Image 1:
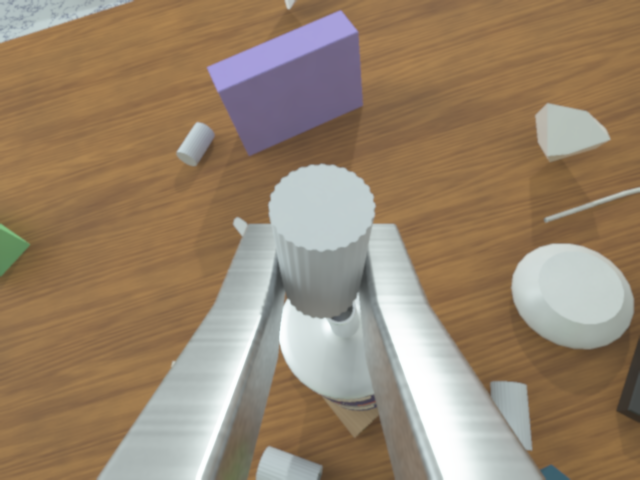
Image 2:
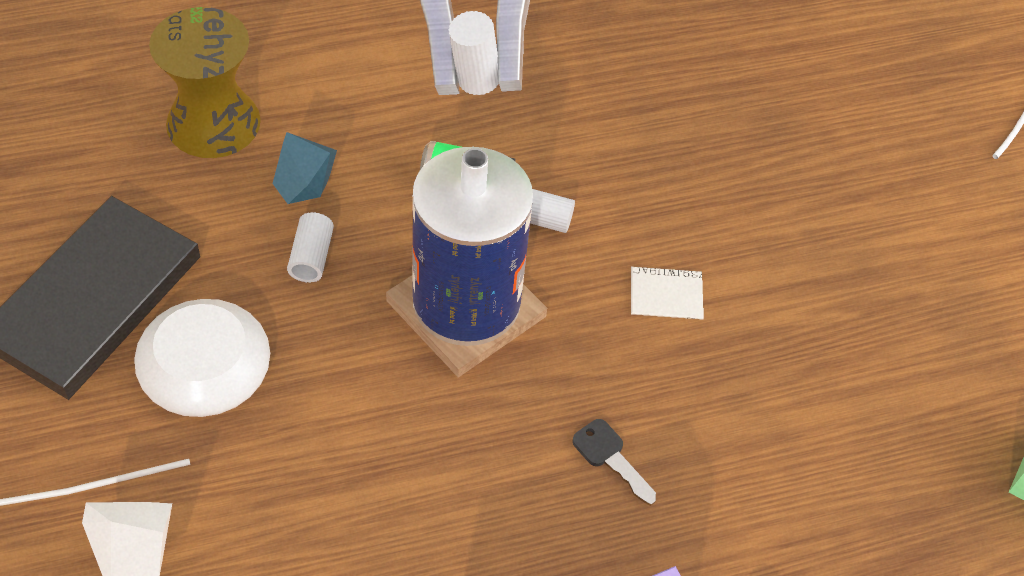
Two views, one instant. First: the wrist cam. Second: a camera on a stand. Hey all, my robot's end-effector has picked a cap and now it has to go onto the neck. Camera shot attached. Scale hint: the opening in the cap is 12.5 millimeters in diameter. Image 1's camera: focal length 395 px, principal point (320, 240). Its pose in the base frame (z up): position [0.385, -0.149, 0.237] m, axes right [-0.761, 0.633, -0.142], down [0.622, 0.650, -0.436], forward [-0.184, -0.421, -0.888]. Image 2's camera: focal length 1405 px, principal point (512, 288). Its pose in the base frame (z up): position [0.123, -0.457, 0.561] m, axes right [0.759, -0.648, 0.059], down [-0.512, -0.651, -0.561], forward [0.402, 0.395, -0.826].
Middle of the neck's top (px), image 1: (339, 308)
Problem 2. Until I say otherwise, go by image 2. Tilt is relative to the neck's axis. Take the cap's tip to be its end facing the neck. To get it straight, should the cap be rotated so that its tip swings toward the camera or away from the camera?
Toward the camera
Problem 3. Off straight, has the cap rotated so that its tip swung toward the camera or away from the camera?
Away from the camera
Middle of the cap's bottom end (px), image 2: (479, 77)
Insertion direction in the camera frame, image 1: [0.14, 0.44, 0.89]
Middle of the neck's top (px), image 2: (475, 158)
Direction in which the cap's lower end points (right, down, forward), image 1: [0.00, 0.51, 0.86]
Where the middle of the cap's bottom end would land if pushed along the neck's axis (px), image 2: (475, 146)
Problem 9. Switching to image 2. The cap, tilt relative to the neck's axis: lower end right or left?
Right
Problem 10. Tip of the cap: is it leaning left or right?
Right.
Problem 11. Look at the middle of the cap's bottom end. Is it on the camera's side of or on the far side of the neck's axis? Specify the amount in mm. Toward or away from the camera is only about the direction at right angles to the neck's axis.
Far side, 6 mm
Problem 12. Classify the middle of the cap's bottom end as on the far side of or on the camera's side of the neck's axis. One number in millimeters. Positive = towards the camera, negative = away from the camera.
-6
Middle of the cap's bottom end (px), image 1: (321, 282)
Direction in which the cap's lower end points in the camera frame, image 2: [0.08, 0.49, 0.87]
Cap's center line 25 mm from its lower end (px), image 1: (321, 220)
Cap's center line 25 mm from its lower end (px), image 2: (472, 36)
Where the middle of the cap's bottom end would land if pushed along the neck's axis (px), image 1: (339, 327)
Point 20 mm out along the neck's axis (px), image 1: (332, 287)
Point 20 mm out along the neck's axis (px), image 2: (477, 126)
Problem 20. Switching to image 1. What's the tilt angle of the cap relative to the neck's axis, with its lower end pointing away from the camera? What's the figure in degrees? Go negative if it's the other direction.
-2
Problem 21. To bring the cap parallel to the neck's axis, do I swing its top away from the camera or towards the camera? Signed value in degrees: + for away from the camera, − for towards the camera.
-2
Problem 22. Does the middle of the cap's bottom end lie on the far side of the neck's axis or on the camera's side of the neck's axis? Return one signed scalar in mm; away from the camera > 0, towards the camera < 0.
-6
